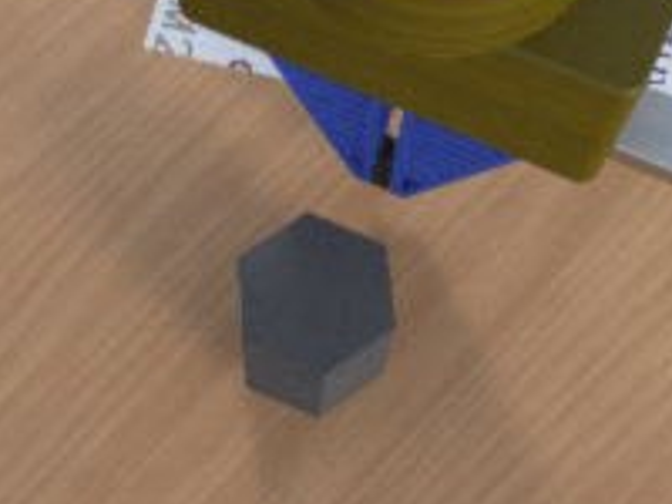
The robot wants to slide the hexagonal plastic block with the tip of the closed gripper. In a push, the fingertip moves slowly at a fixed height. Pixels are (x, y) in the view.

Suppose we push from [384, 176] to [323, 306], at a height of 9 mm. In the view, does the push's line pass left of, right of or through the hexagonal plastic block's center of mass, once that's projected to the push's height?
Through it

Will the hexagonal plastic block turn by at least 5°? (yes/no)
no
